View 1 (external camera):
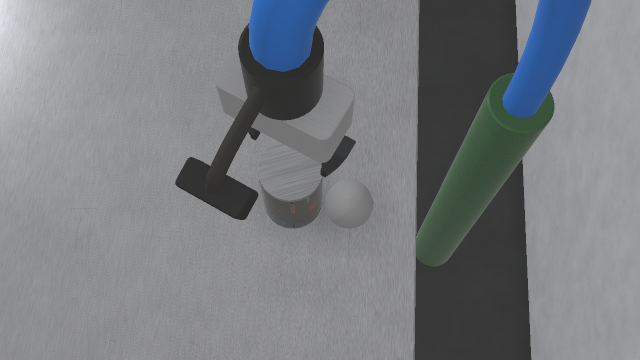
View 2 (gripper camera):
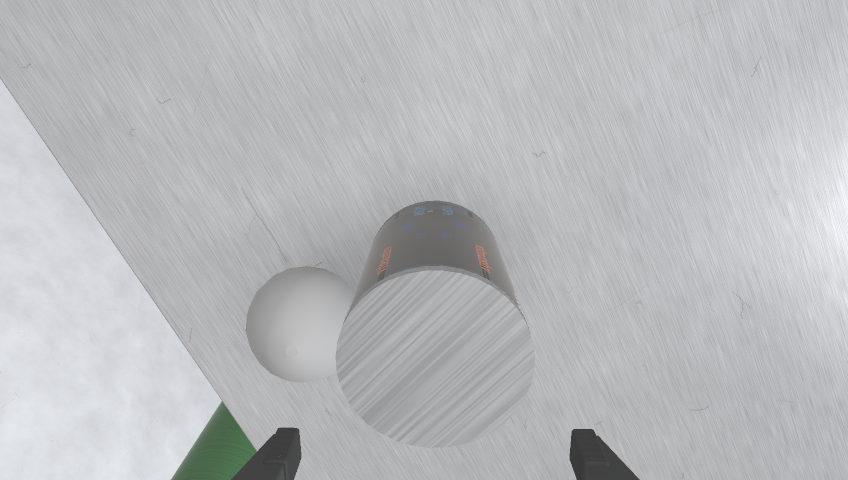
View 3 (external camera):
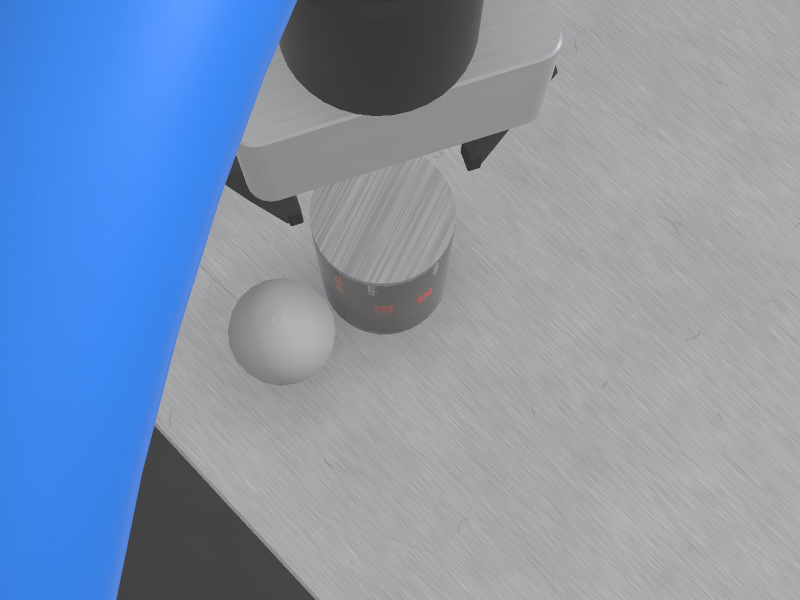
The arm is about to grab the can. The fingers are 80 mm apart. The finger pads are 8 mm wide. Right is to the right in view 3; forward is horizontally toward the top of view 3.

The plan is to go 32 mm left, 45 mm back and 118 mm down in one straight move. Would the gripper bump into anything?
Yes.
